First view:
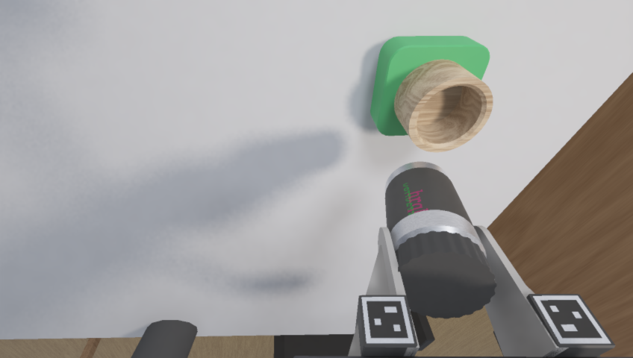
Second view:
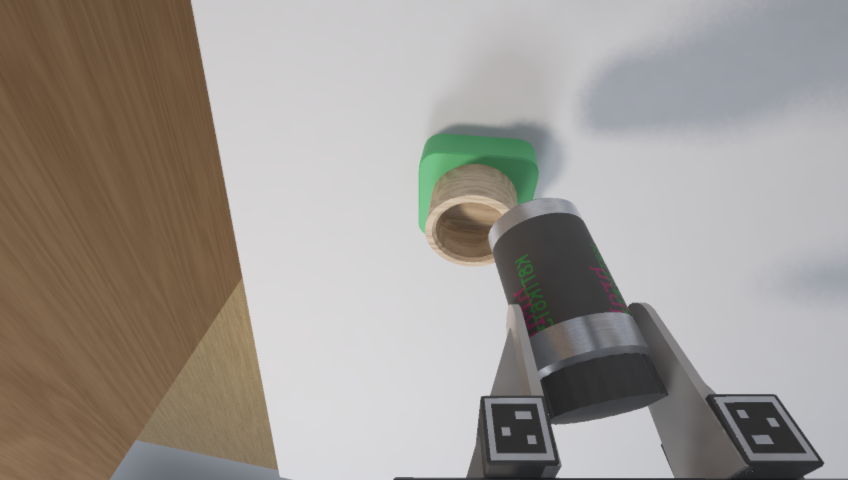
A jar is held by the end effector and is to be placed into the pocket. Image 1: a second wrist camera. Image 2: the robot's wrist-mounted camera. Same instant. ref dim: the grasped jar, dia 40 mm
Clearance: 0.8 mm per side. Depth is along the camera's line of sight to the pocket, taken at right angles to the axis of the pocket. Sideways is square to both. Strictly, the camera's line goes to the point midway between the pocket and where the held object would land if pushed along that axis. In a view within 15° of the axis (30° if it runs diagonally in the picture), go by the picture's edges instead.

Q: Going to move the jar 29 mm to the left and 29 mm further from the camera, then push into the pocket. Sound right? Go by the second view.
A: Not yet. Tilt the jar's rear end 13.5° to the left and 14.4° nearer to the camera, pivoting on its leading end. Then make that move, and guide it straight in.
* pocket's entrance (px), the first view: (450, 118)
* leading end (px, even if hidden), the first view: (416, 188)
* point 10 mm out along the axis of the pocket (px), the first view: (457, 126)
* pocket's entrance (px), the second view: (471, 233)
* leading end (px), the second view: (531, 225)
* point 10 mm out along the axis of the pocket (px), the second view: (471, 245)
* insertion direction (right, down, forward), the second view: [0.13, -0.67, 0.73]
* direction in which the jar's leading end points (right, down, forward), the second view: [-0.15, -0.80, 0.58]
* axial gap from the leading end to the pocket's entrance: 29 mm
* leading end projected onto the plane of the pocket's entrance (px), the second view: (526, 188)
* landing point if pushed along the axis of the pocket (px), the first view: (402, 161)
